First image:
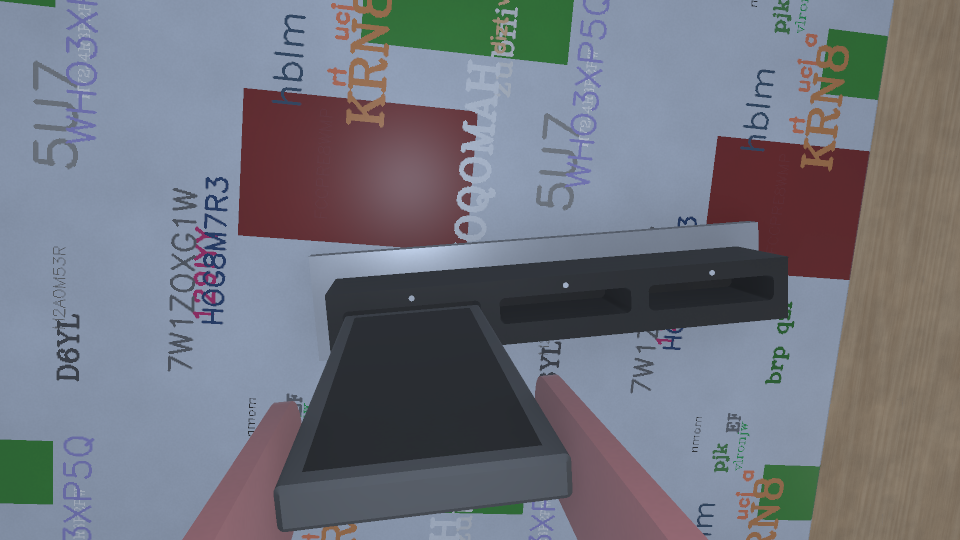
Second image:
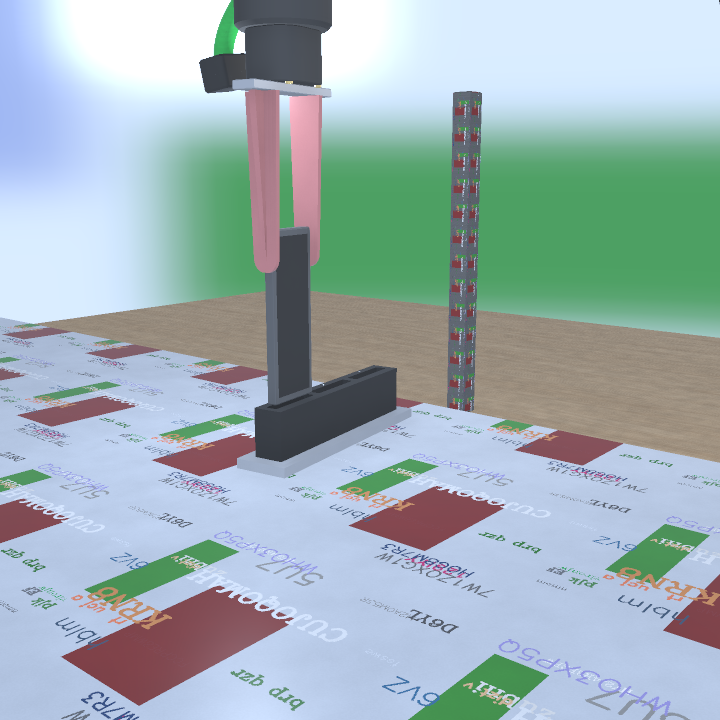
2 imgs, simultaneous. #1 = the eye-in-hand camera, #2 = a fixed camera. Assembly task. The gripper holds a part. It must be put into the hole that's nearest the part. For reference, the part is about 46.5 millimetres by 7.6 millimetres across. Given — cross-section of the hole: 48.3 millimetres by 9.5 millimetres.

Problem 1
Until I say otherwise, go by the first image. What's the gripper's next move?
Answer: It's lined up and straight, so slide it straight in.
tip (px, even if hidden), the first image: (413, 320)
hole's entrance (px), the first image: (413, 319)
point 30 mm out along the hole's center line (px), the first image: (414, 340)
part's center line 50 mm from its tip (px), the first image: (416, 360)
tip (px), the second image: (290, 398)
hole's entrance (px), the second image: (290, 401)
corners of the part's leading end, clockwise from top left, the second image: (269, 404), (304, 391), (310, 392), (275, 405)
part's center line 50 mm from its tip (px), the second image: (289, 332)
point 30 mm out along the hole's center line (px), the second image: (289, 361)
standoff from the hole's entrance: 2 mm
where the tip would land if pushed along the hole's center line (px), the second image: (290, 401)
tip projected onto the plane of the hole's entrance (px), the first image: (413, 319)
